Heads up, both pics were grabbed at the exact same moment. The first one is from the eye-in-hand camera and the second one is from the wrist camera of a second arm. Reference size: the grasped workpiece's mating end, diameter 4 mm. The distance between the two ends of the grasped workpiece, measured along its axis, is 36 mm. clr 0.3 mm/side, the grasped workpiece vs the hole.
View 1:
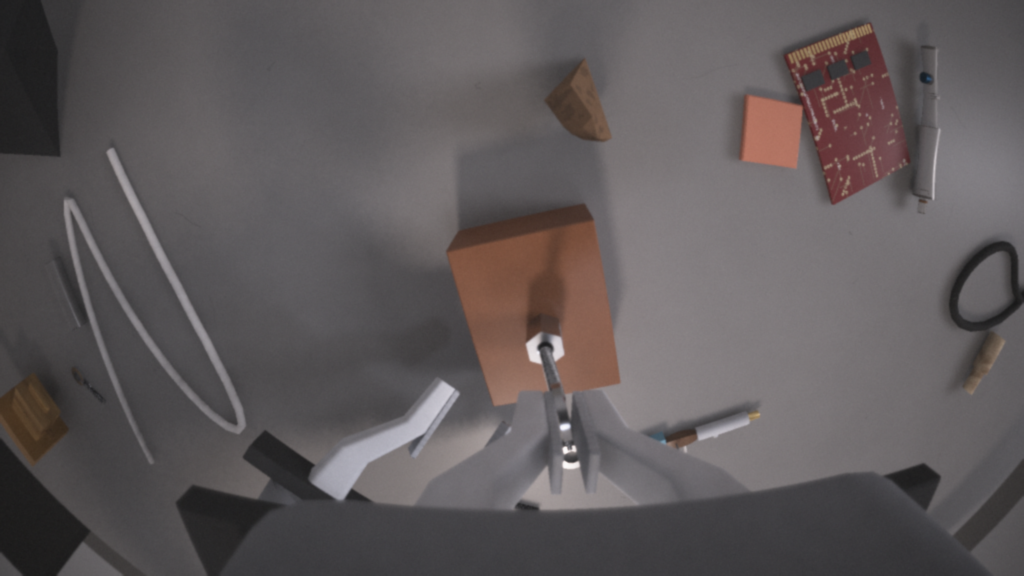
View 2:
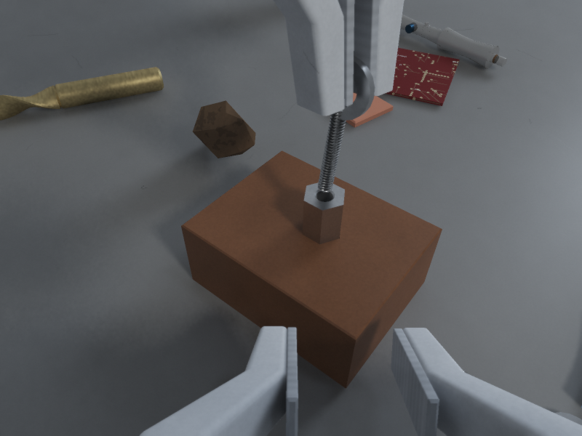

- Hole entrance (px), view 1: [545, 349]
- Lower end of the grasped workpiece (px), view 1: [545, 352]
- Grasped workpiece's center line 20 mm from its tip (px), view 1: [556, 390]
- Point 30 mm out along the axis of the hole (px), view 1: [547, 408]
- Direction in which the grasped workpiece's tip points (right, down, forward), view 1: [-0.07, -0.38, 0.92]
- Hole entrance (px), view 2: [324, 195]
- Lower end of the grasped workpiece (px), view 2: [324, 188]
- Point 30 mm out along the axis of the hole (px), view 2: [332, 96]
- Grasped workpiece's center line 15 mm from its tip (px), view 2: [334, 140]
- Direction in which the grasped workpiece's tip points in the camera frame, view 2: [-0.11, 0.75, 0.65]
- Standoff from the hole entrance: 2.3 mm
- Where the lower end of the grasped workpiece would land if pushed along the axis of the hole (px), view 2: [324, 194]
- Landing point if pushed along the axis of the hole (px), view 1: [545, 348]
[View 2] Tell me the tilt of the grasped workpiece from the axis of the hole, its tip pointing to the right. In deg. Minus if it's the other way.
-5
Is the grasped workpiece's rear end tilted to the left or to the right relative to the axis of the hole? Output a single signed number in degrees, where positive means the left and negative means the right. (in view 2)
-5
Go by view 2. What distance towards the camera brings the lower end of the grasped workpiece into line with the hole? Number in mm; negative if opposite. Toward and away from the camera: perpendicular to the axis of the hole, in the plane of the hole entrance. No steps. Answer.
0.1
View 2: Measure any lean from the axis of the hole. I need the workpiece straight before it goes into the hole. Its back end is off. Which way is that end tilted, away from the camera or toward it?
Away from the camera.
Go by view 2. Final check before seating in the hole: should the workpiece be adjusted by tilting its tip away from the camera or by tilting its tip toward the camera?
It should be adjusted by tilting its tip 4° away from the camera.
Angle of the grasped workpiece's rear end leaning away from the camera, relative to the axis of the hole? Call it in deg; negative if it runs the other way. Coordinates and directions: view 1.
1
